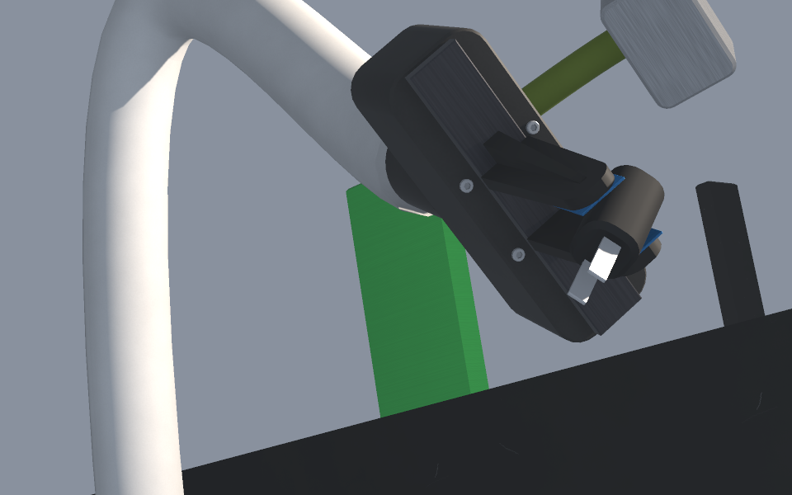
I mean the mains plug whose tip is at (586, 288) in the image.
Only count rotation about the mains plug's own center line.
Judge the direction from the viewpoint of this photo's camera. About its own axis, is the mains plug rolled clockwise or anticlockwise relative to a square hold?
Anticlockwise
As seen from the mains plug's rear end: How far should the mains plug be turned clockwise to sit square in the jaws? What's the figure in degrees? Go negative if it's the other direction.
-27
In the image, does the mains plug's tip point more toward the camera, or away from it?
Toward
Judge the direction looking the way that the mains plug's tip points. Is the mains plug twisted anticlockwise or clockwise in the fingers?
Clockwise
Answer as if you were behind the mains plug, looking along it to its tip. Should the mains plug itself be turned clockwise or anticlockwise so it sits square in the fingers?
Anticlockwise
